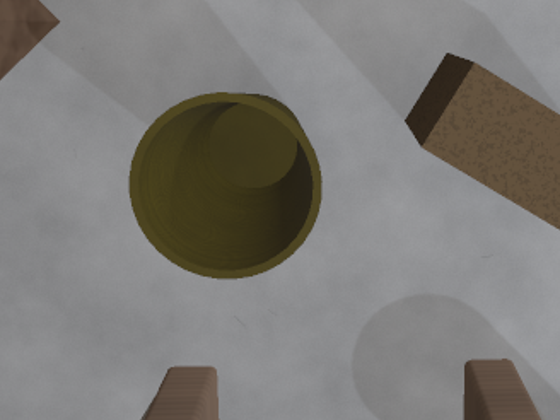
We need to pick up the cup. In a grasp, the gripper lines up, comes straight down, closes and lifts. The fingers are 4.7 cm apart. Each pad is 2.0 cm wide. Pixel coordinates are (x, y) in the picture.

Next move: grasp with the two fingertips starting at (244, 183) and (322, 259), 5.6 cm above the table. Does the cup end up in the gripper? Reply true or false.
true
